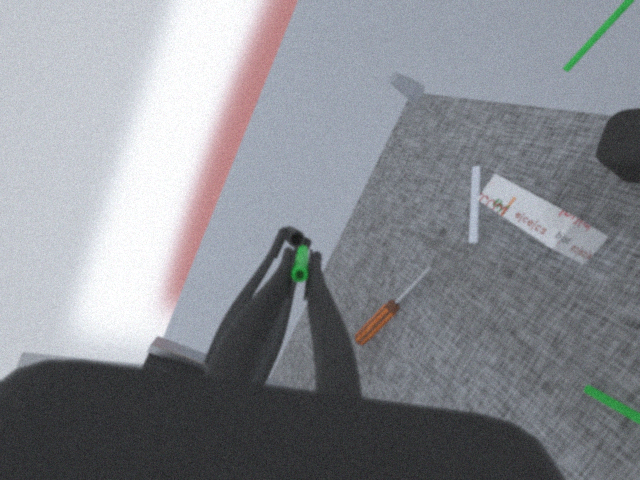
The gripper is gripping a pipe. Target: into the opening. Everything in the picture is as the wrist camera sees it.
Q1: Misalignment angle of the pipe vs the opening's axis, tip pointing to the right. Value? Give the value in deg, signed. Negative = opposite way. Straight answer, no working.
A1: +8
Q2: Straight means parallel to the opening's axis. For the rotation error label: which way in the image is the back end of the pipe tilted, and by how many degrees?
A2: Left, 8°
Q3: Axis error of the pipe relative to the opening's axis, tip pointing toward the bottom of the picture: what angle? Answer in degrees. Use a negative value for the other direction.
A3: +1
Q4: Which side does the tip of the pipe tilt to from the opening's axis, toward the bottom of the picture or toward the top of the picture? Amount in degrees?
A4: Down, 1 degree
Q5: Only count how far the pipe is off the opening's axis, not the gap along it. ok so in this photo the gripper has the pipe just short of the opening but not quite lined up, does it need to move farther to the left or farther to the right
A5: farther to the left
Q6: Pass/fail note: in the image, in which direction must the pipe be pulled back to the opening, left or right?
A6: Left
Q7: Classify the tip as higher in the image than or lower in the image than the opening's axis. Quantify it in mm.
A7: Lower, 6.0 mm
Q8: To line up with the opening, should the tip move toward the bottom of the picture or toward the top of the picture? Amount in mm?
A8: Up, 6.0 mm
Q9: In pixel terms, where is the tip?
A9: (303, 250)
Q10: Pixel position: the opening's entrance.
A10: (296, 239)
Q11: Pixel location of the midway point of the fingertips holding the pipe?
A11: (301, 262)
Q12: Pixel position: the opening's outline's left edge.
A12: (290, 239)
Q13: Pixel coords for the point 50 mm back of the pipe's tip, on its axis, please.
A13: (301, 260)
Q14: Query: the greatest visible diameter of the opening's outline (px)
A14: 12 px
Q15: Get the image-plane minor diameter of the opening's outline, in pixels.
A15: 12 px
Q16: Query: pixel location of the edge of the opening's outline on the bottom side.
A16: (296, 245)
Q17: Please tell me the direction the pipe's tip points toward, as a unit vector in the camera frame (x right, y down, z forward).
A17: [-0.01, -0.08, 1.00]
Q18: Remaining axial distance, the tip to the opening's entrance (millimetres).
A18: Unclear when looking along the axis: roughly 7 to 34 mm. A look from the side would help.
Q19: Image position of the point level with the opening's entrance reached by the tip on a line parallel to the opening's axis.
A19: (300, 247)
